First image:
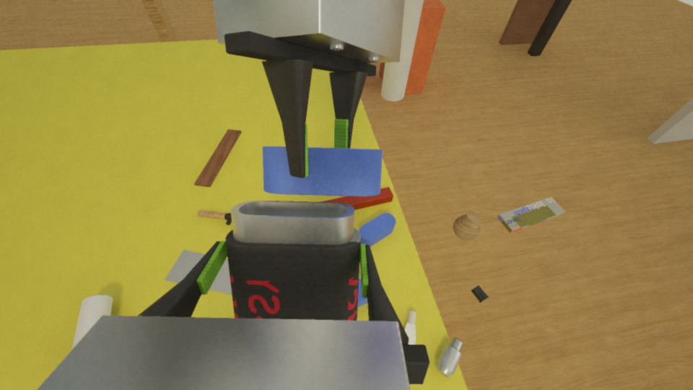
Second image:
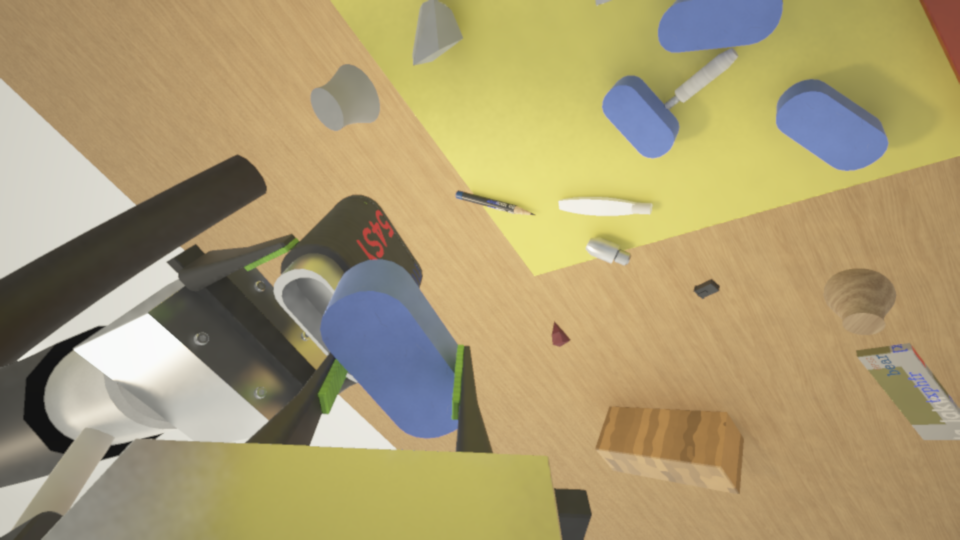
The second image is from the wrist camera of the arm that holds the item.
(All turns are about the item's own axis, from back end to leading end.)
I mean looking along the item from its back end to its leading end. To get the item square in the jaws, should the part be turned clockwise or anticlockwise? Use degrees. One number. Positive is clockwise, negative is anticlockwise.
+30
